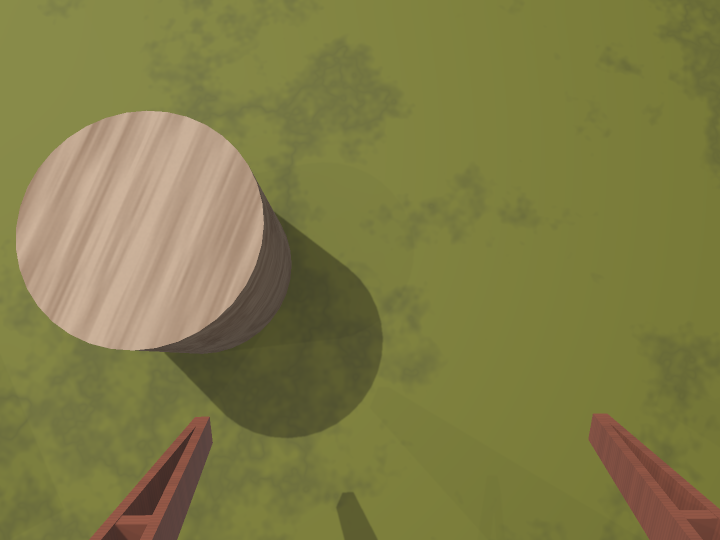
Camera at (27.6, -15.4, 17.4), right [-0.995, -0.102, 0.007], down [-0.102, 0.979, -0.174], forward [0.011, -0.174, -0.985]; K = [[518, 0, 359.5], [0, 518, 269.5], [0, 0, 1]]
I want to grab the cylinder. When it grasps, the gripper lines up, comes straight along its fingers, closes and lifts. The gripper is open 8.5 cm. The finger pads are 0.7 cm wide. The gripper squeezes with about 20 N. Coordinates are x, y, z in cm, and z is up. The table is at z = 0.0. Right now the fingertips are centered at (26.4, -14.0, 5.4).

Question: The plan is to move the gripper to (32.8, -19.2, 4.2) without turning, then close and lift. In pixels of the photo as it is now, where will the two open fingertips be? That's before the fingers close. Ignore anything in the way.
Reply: (12, 197) and (334, 195)

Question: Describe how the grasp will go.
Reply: It's held firmly, and lifts cleanly.
